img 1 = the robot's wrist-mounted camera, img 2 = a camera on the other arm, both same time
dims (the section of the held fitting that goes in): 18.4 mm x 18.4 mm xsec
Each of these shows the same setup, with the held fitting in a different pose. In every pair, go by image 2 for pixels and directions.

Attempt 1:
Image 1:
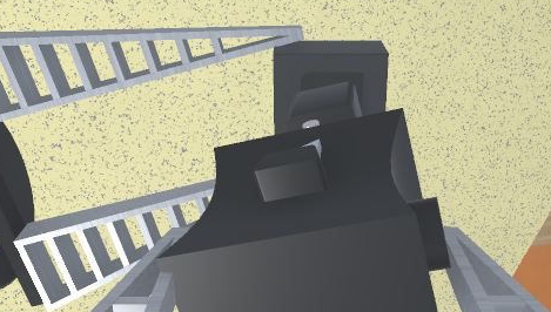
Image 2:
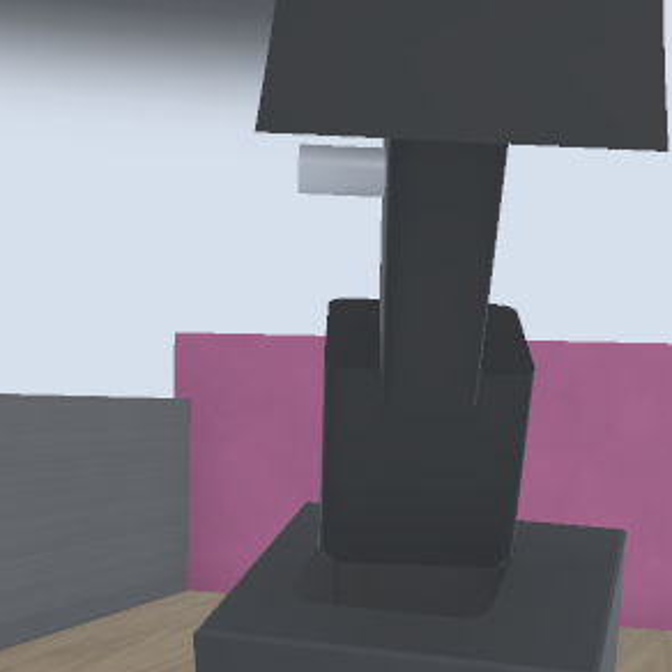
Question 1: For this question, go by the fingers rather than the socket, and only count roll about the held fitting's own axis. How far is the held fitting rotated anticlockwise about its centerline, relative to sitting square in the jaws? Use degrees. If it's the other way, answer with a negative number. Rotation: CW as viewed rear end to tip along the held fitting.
15.4

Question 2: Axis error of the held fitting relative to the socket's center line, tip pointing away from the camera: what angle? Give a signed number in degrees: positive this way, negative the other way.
6.7

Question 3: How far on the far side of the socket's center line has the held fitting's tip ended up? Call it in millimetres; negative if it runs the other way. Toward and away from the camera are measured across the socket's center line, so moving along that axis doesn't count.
-1.6

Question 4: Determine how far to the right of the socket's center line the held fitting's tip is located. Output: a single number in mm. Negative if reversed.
0.8

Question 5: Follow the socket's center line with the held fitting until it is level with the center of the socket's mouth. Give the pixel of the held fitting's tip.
(412, 573)

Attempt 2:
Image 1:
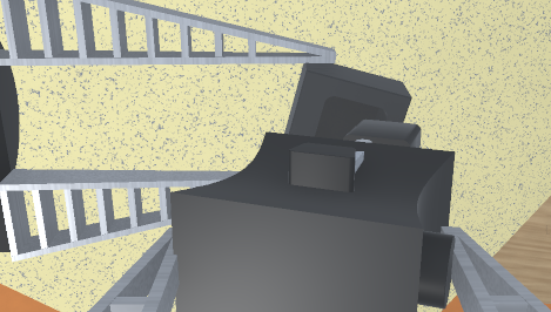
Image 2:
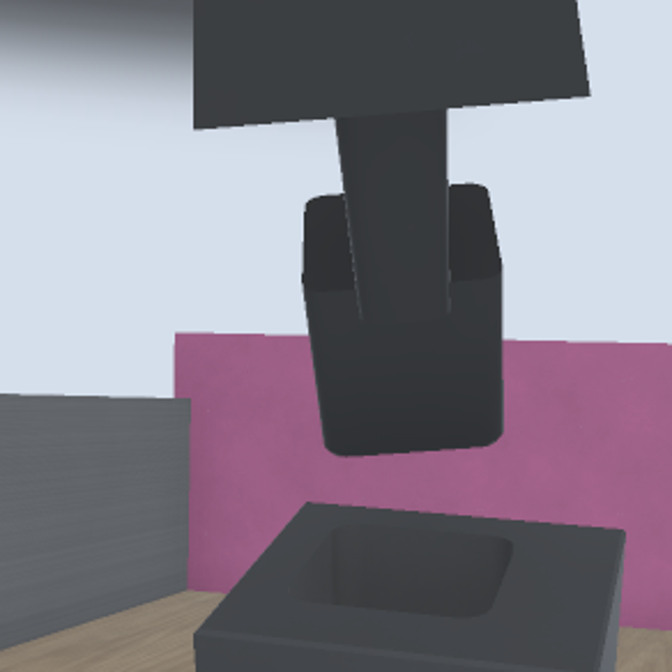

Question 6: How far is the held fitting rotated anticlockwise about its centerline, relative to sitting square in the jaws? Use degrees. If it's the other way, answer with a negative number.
-0.8

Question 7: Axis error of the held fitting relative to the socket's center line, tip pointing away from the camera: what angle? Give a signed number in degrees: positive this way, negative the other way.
19.9

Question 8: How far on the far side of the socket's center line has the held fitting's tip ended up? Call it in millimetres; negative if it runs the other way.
10.9

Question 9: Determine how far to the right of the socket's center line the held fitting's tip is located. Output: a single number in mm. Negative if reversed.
0.5

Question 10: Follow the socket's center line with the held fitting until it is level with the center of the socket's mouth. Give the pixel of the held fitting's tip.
(410, 526)

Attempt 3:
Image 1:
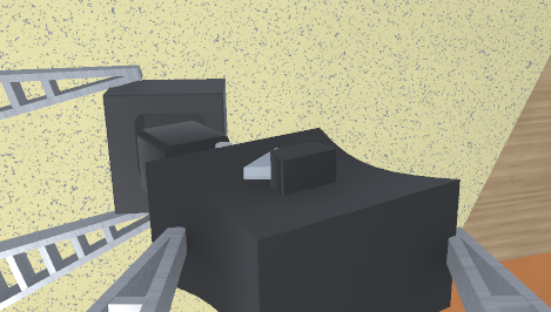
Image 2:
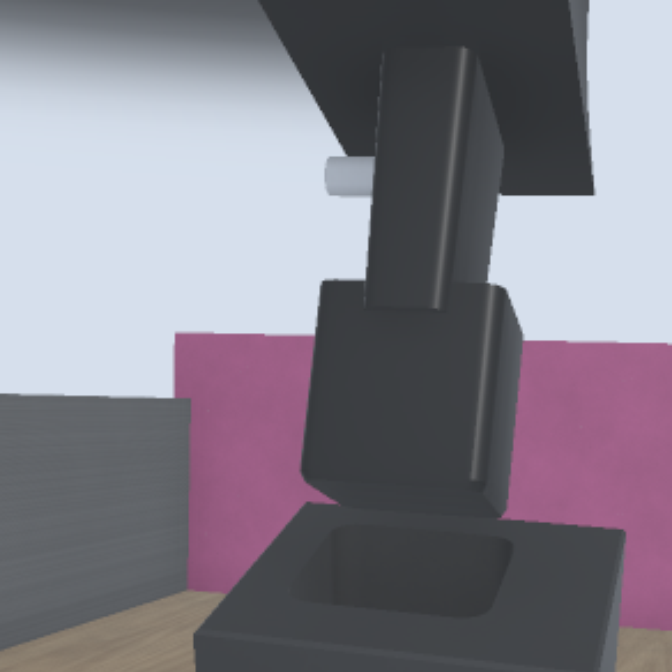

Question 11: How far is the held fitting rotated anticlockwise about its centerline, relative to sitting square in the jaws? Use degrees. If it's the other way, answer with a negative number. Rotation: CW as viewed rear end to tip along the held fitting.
0.4

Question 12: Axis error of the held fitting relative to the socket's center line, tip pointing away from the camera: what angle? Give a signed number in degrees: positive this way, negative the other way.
-29.7

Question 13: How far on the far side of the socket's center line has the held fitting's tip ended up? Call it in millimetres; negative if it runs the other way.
0.1

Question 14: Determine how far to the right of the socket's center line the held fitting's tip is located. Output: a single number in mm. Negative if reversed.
0.1

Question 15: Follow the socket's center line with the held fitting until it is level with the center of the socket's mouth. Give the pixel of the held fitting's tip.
(406, 566)

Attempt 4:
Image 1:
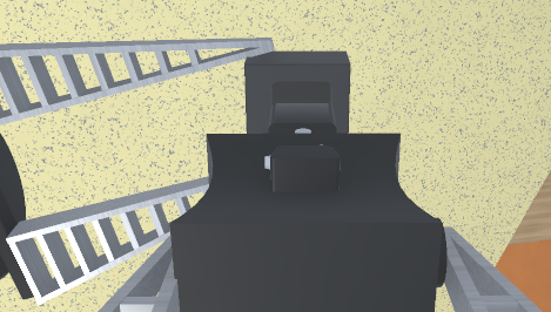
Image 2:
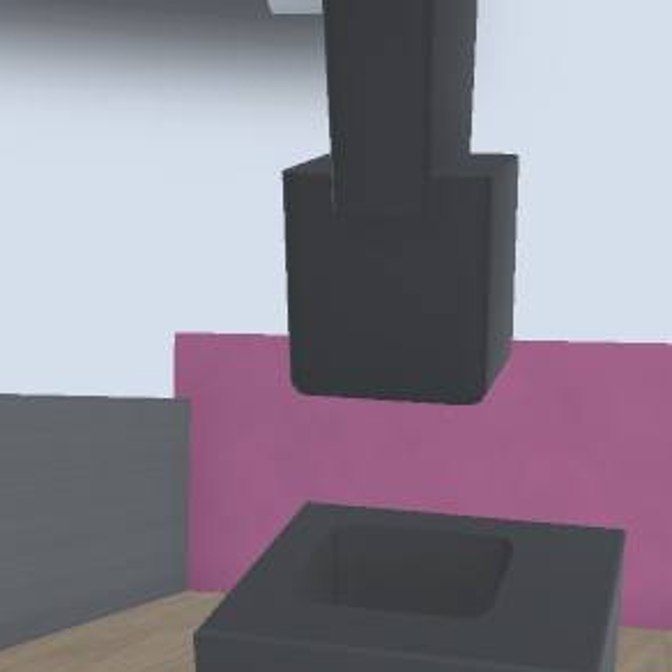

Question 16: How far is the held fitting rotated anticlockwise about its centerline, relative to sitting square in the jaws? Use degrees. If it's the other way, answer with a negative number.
0.0

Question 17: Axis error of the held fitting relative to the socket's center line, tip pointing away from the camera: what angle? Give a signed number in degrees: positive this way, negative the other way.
0.0

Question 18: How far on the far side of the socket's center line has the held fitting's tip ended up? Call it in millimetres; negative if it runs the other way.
0.0

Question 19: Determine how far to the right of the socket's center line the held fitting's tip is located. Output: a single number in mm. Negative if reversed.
0.0

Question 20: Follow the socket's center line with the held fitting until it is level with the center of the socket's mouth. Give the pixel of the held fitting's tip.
(405, 567)
